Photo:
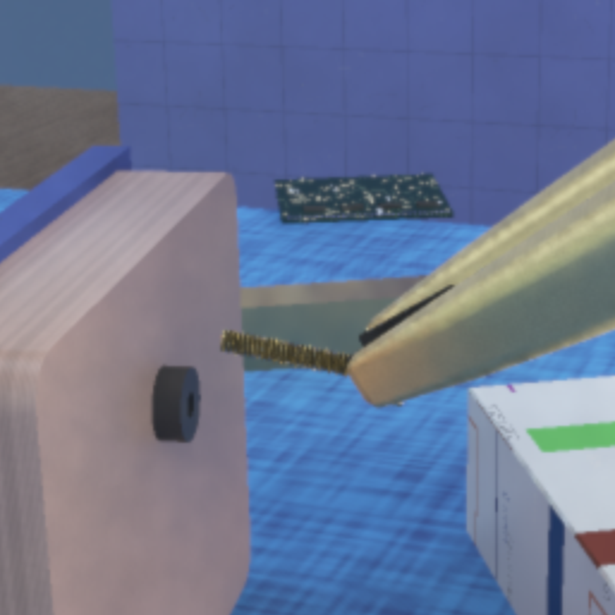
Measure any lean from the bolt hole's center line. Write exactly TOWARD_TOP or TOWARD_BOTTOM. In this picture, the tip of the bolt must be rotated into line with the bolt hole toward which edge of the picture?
TOWARD_BOTTOM

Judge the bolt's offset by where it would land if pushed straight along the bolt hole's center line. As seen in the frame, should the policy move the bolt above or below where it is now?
Below

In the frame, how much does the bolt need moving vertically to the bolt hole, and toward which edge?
10.7 mm, toward the bottom edge

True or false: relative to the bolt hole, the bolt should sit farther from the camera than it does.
True

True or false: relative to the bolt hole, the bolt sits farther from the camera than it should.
False
